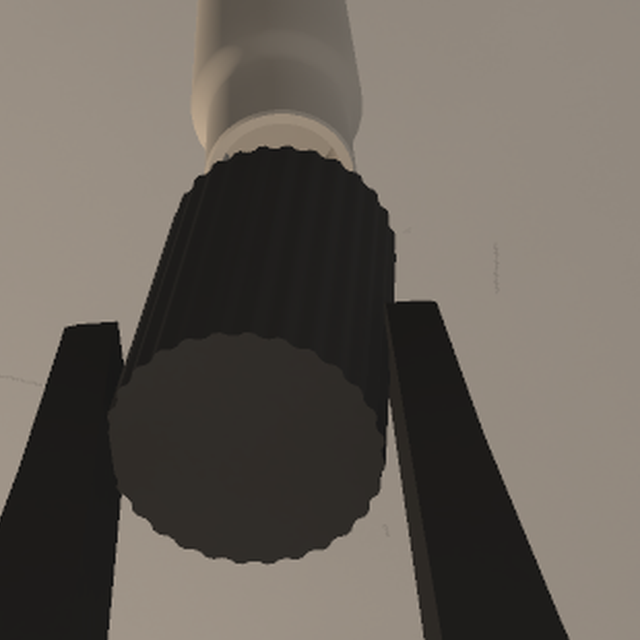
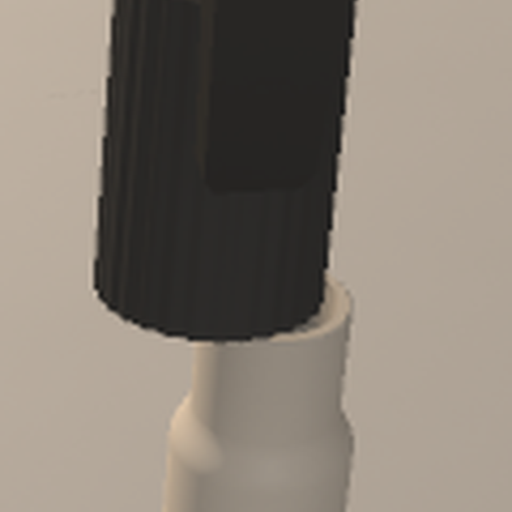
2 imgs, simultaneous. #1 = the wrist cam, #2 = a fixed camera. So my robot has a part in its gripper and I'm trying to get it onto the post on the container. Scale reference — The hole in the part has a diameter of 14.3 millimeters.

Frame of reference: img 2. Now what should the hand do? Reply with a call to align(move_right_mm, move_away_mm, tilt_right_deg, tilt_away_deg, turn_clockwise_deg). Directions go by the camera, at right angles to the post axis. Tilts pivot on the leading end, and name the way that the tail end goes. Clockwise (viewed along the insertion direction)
align(5.8, 1.3, 0, -7, 0)

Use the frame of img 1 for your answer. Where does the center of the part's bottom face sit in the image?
x=282, y=247

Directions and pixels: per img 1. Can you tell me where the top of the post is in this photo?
x=280, y=180

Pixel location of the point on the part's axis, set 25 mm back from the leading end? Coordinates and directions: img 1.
x=251, y=416

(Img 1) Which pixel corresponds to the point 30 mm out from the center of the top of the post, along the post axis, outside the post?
x=291, y=385

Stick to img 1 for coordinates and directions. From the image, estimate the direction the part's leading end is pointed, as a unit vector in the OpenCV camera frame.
[0.09, -0.43, 0.90]

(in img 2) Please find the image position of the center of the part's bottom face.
x=208, y=288

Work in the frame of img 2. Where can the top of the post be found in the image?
x=276, y=298

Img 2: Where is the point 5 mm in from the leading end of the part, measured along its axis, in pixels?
x=213, y=235

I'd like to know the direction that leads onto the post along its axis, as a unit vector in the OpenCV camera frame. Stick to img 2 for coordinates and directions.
[0.01, 0.77, 0.63]

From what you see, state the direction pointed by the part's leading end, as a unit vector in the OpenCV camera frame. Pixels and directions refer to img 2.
[-0.01, 0.84, 0.54]

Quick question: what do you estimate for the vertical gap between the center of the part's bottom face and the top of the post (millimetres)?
1.3 mm

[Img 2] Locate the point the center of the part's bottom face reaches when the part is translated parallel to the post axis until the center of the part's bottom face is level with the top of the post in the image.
x=207, y=301

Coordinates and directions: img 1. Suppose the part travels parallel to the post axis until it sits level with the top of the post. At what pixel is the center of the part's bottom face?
x=282, y=240

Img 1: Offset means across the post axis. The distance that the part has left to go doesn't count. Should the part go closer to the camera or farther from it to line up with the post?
Closer

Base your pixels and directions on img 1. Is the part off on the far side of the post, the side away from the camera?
Yes
